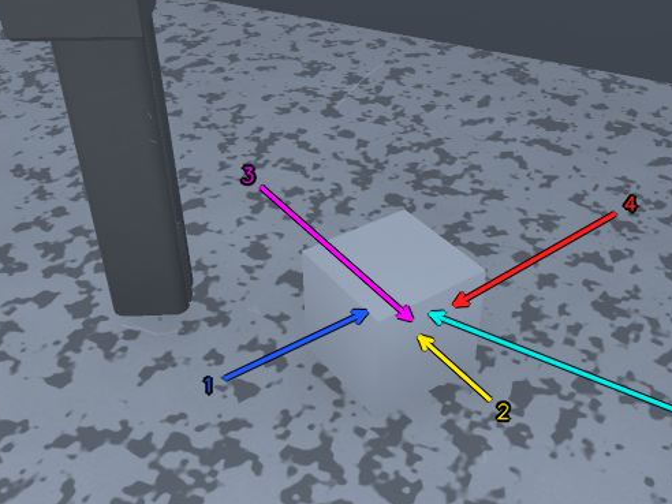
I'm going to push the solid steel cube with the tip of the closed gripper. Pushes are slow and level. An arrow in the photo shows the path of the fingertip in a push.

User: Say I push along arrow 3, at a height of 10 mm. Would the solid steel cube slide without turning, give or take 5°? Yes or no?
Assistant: No
